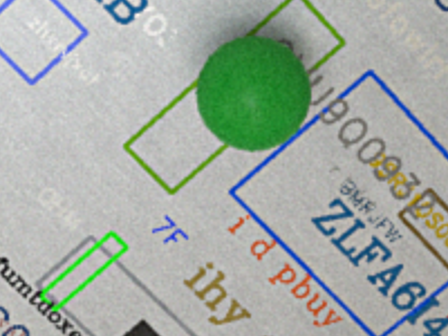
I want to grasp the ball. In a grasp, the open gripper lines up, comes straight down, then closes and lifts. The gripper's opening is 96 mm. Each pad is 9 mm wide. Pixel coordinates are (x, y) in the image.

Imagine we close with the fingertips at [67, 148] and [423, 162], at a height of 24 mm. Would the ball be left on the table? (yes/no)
yes
